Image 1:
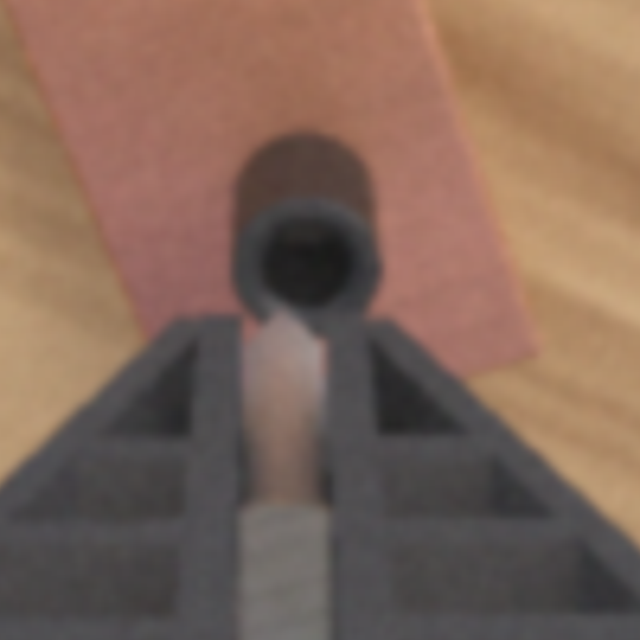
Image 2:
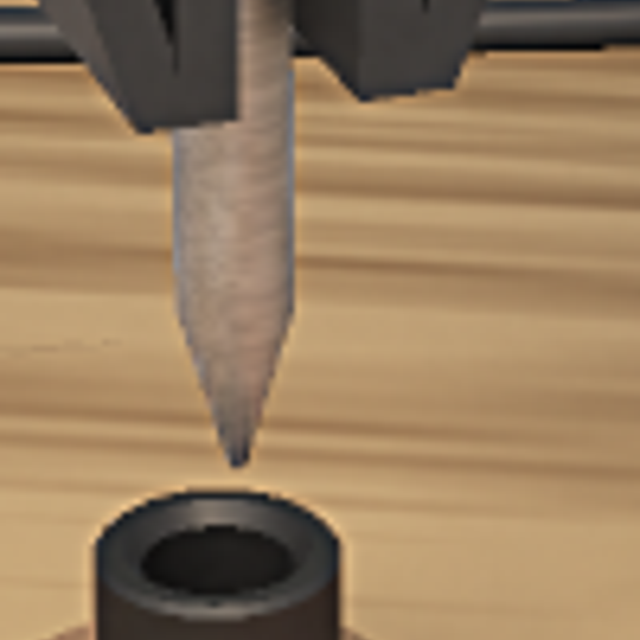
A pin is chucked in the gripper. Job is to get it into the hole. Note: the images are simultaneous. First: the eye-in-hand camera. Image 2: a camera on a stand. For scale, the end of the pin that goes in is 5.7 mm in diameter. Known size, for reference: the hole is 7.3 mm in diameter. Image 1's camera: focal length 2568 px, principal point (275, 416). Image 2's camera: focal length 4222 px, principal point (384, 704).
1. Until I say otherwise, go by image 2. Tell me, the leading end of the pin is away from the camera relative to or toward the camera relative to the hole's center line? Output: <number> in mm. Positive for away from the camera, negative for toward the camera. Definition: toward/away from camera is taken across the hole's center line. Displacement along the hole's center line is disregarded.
2.8
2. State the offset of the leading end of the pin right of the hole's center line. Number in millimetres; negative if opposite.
1.1
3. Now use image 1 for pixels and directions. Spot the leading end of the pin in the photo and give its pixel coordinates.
(283, 313)
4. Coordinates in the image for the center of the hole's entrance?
(306, 271)
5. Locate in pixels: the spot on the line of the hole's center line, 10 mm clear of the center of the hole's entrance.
(307, 321)
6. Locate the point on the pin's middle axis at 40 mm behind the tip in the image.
(284, 557)
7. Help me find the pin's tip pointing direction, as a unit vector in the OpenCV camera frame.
[0.00, -0.43, 0.90]
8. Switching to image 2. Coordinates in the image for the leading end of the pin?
(237, 464)
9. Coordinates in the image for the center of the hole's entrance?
(217, 546)
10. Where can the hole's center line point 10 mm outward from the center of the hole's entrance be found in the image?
(213, 361)
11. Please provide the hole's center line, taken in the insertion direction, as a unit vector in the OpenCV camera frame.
[0.00, 0.84, 0.54]
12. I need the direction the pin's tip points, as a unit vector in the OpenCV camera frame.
[0.00, 0.84, 0.54]
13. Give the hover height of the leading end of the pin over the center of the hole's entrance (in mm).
2.9 mm
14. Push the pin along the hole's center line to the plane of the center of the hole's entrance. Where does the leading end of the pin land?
(238, 517)
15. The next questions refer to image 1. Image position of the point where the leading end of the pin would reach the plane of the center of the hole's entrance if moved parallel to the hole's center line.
(283, 298)
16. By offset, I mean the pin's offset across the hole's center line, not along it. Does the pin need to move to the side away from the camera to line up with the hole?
No
